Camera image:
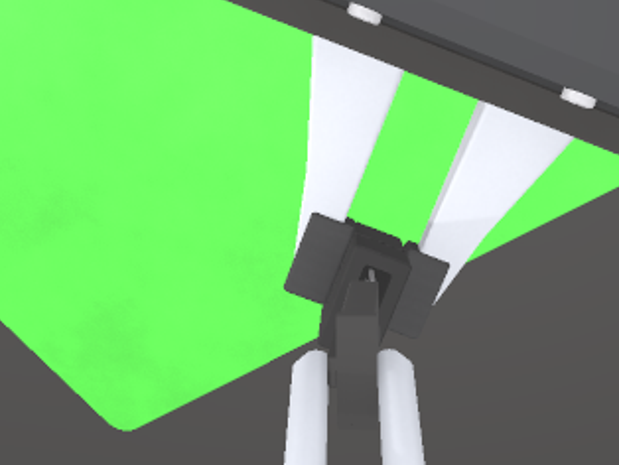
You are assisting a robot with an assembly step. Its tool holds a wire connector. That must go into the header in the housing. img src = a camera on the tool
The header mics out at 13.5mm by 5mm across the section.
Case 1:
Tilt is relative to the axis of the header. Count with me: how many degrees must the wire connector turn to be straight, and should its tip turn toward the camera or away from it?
2 degrees, toward the camera.
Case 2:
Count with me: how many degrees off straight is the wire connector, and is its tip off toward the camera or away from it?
2 degrees, away from the camera.
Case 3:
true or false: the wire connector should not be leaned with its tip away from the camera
true
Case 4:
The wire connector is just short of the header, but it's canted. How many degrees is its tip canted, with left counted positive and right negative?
-4°
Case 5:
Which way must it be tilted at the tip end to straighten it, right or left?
left
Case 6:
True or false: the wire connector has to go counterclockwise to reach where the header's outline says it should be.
False.
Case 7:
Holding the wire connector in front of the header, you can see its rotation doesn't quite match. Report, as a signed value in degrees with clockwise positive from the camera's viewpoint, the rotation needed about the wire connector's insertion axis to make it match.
+22 degrees
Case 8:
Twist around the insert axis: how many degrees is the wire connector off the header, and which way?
22°, counterclockwise
